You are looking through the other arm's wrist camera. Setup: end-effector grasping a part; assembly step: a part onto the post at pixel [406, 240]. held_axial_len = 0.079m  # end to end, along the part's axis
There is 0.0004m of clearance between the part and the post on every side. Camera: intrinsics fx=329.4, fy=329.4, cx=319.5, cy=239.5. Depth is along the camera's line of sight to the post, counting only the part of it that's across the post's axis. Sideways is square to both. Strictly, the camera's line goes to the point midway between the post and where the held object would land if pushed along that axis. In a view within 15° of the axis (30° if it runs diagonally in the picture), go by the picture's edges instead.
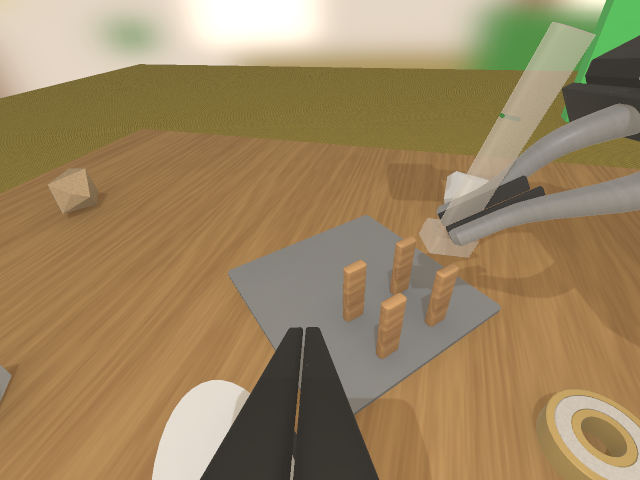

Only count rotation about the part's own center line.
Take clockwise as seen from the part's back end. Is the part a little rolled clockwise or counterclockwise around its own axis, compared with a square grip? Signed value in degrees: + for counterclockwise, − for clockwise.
14

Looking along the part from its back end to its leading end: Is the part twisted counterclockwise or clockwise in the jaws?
Counterclockwise

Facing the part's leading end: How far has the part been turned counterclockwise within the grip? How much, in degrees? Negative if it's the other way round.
-14
